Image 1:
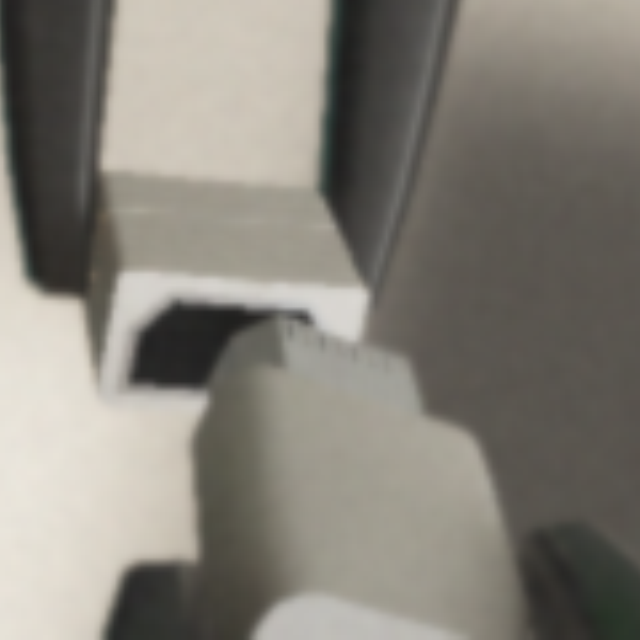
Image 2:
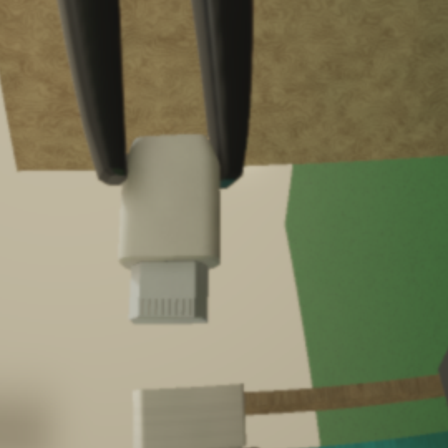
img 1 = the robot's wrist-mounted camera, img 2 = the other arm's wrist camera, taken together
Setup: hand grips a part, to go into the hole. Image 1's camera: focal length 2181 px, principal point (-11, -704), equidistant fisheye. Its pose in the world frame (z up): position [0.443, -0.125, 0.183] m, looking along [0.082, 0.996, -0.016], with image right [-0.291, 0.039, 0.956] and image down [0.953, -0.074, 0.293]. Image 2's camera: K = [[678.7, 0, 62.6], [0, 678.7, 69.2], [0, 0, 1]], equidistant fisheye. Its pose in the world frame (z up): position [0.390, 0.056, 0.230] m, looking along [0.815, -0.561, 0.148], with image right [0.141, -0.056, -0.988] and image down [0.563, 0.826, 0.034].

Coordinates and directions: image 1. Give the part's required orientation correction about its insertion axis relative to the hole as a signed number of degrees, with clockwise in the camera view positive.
-15°
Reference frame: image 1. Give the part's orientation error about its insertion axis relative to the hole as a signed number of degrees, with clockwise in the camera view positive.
15°
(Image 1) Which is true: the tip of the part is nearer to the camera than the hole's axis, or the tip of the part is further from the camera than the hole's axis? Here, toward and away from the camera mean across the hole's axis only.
Nearer
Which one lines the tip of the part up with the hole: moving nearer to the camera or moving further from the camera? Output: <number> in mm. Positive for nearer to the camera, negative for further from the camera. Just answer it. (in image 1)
-2
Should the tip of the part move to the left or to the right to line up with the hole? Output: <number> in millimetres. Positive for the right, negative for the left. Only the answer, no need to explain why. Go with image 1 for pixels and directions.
-6
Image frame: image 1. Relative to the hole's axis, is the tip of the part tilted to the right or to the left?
Right
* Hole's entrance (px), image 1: (232, 349)
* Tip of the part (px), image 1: (320, 376)
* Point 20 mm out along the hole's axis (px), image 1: (267, 462)
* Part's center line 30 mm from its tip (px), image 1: (361, 582)
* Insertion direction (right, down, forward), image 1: [-0.03, 0.01, 1.00]
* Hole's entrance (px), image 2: (186, 388)
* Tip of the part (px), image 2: (168, 321)
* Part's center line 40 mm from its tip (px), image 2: (171, 144)
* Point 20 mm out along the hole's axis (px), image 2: (183, 296)
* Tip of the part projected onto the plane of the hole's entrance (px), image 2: (170, 388)
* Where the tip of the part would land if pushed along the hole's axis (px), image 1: (292, 302)
